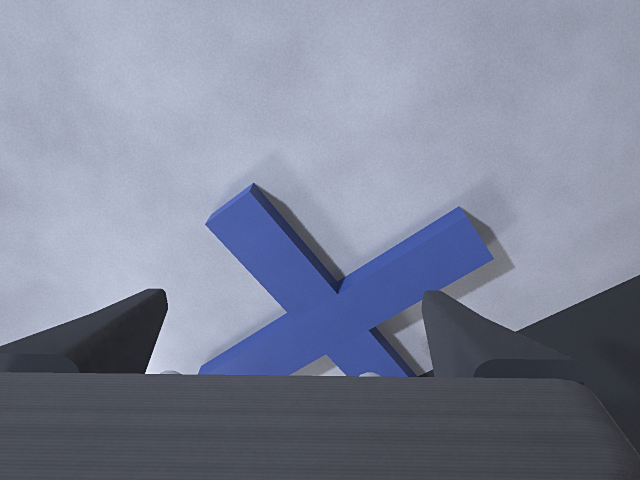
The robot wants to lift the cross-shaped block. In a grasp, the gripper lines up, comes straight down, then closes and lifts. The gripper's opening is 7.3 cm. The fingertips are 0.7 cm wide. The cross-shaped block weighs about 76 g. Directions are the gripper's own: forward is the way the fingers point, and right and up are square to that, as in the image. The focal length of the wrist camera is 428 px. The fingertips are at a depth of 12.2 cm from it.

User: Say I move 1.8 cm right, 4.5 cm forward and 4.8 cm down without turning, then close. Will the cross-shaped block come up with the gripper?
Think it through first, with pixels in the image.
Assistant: Open fingertips: (262, 334) and (432, 335)
Their height above the table: 3.3 cm
Way in: clear.
Between the pads: nothing. They close 2.1 cm short of it.
Answer: No

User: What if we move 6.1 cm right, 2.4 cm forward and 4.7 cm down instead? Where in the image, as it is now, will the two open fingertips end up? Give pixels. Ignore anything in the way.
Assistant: (366, 367) and (559, 369)

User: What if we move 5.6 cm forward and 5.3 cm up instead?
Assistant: (196, 81) and (406, 81)

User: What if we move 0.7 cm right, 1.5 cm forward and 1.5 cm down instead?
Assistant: (210, 310) and (430, 312)
